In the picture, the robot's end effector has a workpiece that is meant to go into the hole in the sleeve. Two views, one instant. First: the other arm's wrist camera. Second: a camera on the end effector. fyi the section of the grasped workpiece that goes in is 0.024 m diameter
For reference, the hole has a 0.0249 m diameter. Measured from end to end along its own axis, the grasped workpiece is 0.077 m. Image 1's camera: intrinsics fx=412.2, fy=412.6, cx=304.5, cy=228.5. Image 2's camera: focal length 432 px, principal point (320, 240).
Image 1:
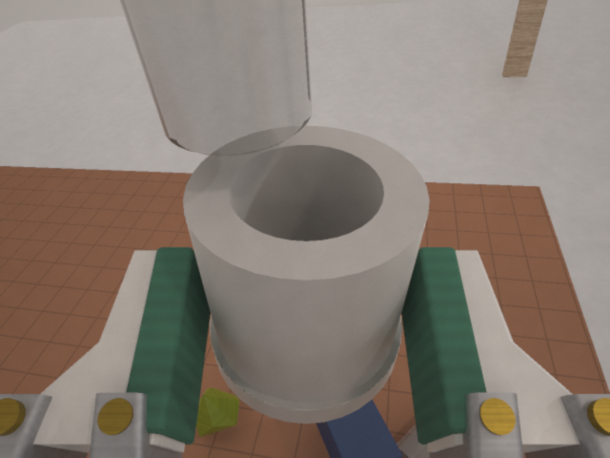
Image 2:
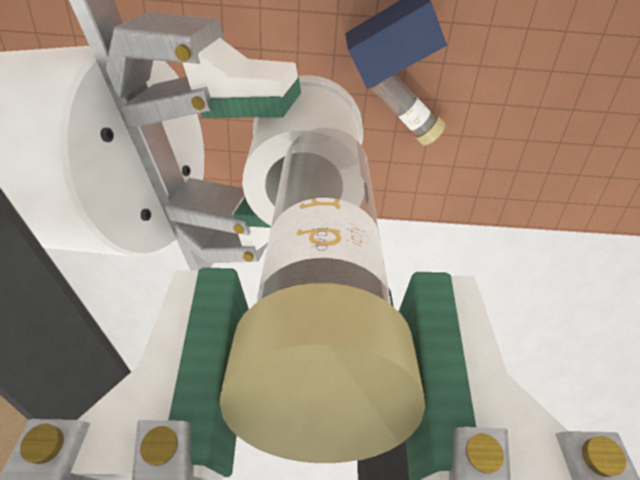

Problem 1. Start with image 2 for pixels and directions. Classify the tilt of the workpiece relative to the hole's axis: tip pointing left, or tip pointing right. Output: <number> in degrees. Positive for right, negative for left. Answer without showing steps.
0
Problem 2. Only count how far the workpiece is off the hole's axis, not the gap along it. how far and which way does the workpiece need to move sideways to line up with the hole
6.3 mm left
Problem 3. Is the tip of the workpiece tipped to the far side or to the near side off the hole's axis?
far side
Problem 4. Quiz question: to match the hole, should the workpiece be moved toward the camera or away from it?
Away from it
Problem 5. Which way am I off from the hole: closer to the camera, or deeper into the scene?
Closer to the camera.
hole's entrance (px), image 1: (306, 186)
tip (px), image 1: (239, 119)
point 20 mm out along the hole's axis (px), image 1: (306, 61)
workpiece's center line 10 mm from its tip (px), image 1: (227, 57)
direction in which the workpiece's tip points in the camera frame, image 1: [0.07, 0.73, 0.68]
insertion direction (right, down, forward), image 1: [0.00, 0.73, 0.69]
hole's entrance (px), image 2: (304, 187)
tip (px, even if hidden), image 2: (325, 166)
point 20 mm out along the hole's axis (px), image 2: (301, 226)
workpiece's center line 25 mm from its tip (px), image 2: (325, 213)
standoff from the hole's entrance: 7.4 mm
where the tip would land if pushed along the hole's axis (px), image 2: (325, 154)
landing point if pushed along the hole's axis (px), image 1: (244, 157)
